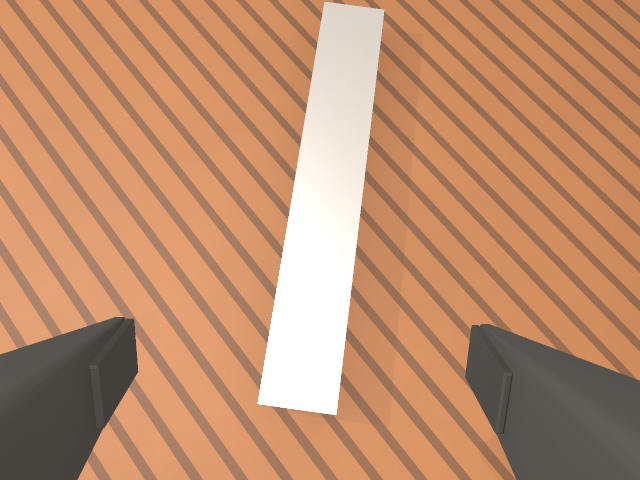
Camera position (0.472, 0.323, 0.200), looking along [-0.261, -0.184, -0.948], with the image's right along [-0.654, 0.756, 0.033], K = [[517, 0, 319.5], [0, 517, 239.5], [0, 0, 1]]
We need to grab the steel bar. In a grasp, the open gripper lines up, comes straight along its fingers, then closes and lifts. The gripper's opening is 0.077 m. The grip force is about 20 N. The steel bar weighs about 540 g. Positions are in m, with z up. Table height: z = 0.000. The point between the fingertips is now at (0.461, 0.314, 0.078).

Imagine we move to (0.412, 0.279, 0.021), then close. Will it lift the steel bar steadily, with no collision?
No.

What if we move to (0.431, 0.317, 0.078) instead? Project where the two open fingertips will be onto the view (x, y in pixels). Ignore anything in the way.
(236, 257) and (546, 264)

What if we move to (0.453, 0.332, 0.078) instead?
(218, 368) and (550, 374)
